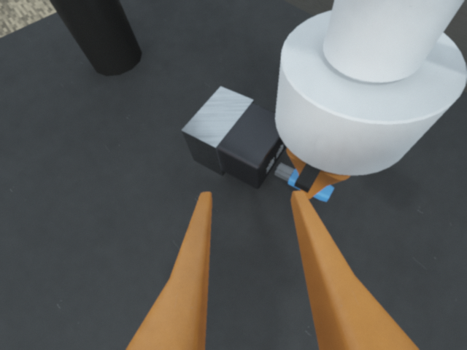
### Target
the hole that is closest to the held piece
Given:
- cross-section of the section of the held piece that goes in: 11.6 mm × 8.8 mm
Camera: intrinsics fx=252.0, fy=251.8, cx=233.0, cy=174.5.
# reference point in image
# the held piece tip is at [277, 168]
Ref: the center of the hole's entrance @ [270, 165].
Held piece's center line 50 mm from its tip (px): [326, 193]
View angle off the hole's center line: 78 degrees
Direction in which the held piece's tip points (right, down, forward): [-0.83, -0.45, 0.32]
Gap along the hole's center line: 7.9 mm
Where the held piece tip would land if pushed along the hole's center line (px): [270, 165]

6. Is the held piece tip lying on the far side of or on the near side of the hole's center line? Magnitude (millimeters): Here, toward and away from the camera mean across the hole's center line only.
Can't tell exactly from this view: probably between 17.0 mm to the near side and 2.0 mm to the far side. A closer look or another angle would help.

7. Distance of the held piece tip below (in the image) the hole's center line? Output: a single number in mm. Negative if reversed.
-0.4

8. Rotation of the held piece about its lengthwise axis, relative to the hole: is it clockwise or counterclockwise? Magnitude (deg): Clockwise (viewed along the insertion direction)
Unclear from this view: probably between 14 degrees clockwise and 26 degrees counterclockwise. A closer look or another angle would help.
